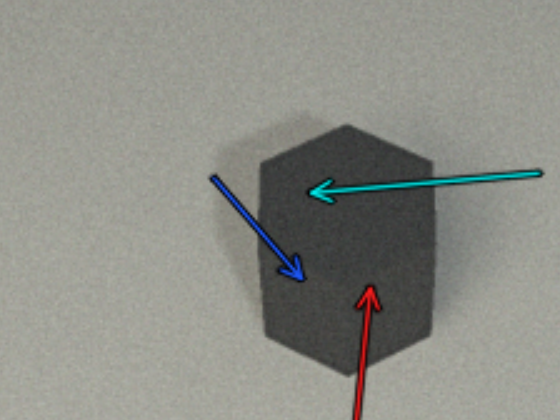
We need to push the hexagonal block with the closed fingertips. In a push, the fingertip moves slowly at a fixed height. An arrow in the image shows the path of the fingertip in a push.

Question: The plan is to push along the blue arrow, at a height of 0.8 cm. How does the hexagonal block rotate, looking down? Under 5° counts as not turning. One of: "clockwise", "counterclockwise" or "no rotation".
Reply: counterclockwise
